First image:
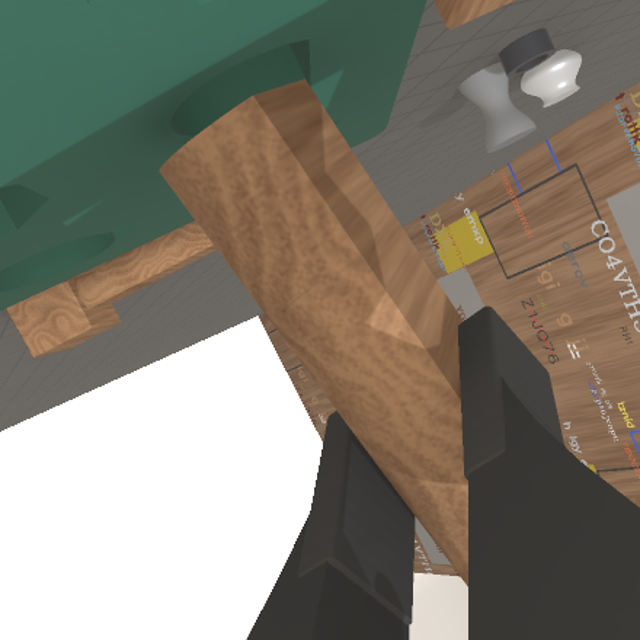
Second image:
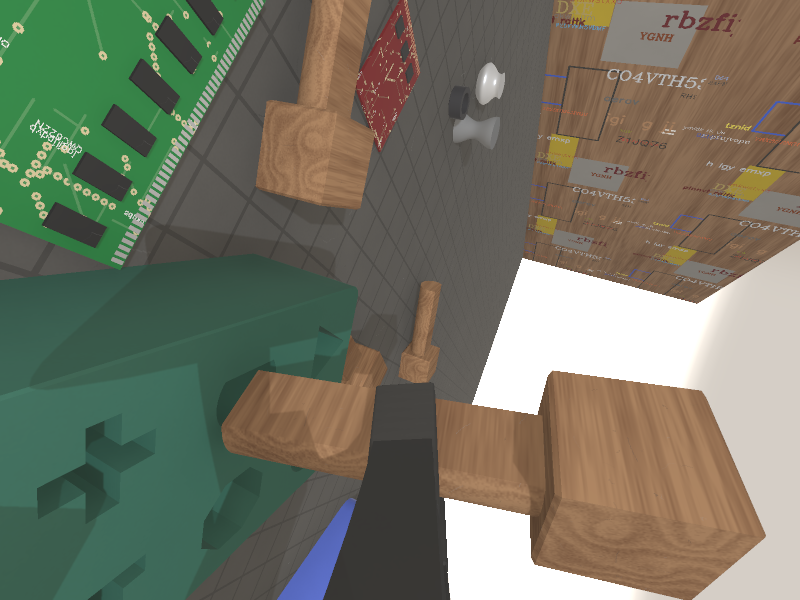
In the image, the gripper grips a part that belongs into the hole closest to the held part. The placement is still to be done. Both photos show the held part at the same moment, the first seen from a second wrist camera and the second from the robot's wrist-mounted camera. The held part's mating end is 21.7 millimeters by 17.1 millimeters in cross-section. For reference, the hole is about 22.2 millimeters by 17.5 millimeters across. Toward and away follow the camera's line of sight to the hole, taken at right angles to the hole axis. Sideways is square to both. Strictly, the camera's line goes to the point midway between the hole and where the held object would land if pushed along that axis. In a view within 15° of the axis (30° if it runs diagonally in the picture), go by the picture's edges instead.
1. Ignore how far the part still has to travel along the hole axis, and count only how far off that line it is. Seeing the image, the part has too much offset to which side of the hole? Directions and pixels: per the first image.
The left
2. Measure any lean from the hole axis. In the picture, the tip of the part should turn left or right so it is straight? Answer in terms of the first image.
right
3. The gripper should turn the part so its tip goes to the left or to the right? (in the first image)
So the tip goes to the right.
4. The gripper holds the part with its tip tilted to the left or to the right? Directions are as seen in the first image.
The tip is tilted to the left.
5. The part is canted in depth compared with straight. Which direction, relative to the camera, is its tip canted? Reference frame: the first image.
Toward the camera
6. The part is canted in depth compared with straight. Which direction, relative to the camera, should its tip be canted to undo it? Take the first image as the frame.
Away from the camera
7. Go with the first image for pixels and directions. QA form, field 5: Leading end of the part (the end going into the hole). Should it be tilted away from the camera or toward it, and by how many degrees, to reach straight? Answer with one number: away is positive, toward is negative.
10°
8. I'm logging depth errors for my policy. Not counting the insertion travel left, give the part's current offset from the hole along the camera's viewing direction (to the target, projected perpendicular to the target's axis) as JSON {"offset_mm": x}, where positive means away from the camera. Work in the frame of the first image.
{"offset_mm": -2.8}
